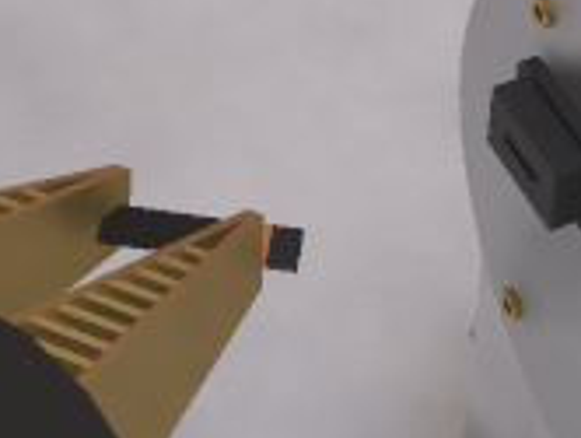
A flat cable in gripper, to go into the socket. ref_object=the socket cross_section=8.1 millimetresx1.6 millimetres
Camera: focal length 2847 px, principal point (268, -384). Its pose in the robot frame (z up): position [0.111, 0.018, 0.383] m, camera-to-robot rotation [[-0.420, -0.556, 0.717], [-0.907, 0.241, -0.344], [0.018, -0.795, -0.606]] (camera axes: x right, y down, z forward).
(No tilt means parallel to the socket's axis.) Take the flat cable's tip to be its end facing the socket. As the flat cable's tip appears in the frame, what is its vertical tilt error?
Tip tilted down

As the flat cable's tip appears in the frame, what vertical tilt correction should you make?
Tip tilted up

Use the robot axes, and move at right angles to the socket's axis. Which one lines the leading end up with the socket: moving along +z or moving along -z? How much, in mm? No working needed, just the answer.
3.2 mm +z

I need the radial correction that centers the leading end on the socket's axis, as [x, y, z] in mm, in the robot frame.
[-0.2, 0.0, 3.2]

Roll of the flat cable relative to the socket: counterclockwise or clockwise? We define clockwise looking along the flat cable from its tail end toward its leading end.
counterclockwise

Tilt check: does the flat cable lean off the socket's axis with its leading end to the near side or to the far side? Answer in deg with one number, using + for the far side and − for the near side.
-20.2

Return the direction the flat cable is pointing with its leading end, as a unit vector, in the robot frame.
[-0.55, -0.84, -0.03]

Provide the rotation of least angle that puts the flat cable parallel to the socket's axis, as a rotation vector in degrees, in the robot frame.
[-2, 0, 33]

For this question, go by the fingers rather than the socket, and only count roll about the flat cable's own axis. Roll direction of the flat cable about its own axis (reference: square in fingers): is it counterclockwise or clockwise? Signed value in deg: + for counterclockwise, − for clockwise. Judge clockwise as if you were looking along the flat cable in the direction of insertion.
-17.4

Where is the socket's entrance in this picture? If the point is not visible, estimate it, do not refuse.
(519, 158)

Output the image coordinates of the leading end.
(300, 250)

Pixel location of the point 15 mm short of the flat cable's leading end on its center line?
(183, 234)

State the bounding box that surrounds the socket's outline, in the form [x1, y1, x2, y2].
[504, 132, 535, 185]

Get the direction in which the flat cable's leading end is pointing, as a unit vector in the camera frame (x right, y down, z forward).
[0.99, 0.12, -0.09]

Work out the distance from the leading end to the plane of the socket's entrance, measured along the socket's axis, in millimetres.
31.1

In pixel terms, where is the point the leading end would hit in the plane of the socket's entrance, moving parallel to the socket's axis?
(517, 174)

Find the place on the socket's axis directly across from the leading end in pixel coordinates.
(302, 235)
